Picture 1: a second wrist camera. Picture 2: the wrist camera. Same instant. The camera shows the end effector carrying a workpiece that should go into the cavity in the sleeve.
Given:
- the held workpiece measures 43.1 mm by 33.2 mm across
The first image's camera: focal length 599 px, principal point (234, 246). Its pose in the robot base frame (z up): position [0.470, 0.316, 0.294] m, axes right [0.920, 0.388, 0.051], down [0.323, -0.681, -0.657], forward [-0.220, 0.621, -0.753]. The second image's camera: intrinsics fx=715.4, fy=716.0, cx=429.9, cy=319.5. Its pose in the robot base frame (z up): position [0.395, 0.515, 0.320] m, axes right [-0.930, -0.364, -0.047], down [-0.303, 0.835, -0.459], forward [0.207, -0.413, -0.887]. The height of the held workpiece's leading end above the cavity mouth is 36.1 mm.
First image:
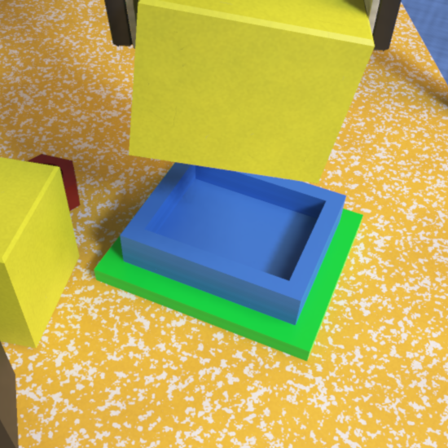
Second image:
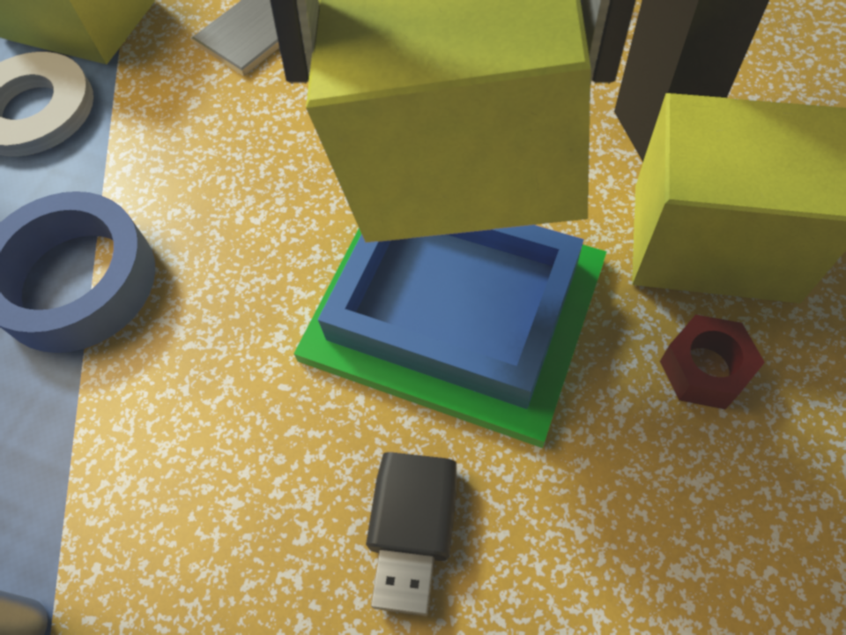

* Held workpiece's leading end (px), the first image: (227, 124)
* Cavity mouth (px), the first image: (238, 214)
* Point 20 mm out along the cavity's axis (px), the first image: (242, 162)
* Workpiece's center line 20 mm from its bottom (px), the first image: (242, 53)
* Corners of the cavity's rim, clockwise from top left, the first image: (195, 158), (326, 200), (289, 281), (144, 229)
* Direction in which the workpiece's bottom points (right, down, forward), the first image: [-0.18, 0.62, 0.77]
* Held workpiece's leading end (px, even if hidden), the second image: (472, 167)
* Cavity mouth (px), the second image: (453, 278)
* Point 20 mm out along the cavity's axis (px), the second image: (451, 232)
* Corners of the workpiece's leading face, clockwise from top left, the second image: (376, 124), (567, 98), (583, 218), (370, 241)
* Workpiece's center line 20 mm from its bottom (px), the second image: (458, 94)
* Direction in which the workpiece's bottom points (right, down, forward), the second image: [0.18, 0.48, 0.86]
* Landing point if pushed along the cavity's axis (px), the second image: (471, 261)
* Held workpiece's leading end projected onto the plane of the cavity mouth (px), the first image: (222, 225)
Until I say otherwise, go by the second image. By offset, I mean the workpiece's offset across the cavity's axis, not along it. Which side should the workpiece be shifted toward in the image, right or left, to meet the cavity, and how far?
Left, 5 mm
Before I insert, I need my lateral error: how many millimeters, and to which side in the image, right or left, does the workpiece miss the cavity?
5 mm, right
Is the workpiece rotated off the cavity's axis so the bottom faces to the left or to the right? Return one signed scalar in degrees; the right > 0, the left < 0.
8
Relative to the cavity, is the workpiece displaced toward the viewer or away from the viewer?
Away from the viewer
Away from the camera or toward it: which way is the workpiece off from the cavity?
away
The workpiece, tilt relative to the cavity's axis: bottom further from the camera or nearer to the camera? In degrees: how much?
Nearer, 2°
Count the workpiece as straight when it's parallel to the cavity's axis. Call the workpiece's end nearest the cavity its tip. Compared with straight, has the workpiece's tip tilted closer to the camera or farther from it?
Closer to the camera.
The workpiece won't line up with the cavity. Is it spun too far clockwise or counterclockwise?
It's spun 22° too far counterclockwise.
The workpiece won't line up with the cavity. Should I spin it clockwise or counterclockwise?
Spin it 22° clockwise.
